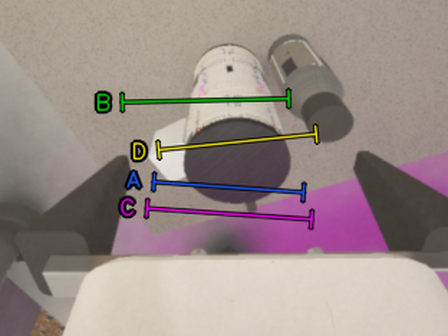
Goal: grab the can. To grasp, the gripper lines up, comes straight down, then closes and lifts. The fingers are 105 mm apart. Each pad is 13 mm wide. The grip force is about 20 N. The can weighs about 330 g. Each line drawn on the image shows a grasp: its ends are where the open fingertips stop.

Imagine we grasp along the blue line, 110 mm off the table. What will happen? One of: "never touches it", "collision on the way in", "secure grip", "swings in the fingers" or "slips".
slips
